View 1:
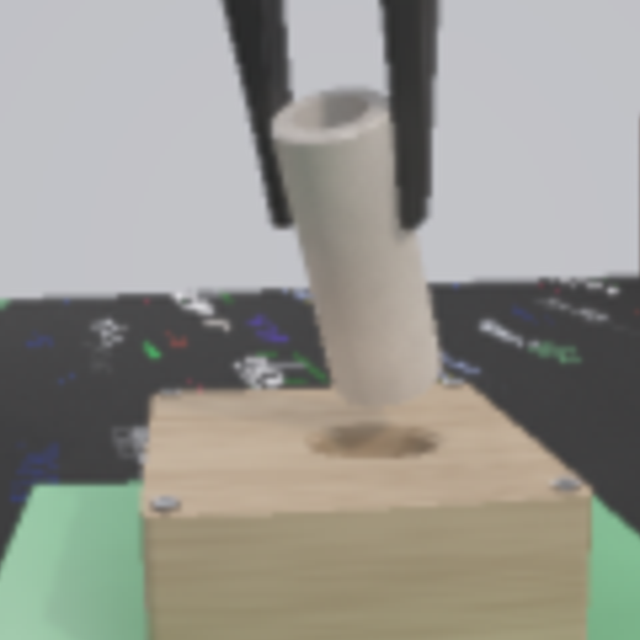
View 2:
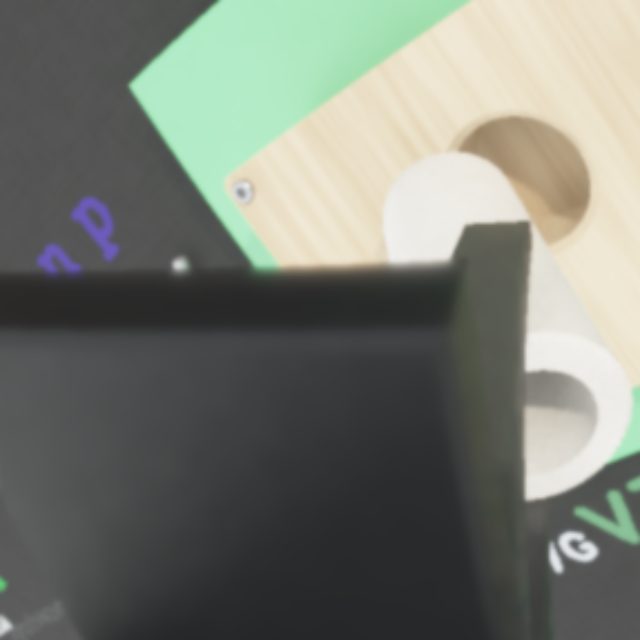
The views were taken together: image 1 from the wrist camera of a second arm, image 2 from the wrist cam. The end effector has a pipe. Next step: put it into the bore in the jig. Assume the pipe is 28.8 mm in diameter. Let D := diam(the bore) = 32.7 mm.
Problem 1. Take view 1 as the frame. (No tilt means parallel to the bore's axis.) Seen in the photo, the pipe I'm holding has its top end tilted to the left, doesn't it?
Yes
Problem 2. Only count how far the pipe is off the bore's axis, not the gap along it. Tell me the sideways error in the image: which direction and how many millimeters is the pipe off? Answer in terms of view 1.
Right, 3 mm
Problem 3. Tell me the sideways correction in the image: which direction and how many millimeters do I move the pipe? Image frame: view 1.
Left, 3 mm
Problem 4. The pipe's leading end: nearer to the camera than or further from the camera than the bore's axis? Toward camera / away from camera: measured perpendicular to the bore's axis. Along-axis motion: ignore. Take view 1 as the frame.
Further
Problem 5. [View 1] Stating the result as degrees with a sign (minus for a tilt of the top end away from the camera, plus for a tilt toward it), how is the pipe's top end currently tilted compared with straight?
+25.5°
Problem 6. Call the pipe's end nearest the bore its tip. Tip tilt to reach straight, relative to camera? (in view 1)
25.5° toward the camera.
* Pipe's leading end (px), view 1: (387, 372)
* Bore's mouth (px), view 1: (374, 440)
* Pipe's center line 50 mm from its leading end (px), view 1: (351, 207)
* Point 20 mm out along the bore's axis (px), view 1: (373, 364)
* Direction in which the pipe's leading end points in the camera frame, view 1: [0.19, 0.84, 0.51]
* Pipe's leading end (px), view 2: (450, 216)
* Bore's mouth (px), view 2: (518, 187)
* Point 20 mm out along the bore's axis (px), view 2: (493, 224)
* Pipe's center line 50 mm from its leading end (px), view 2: (496, 333)
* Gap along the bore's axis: 16 mm
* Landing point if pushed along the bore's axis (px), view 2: (472, 188)
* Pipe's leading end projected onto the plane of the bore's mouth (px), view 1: (387, 431)
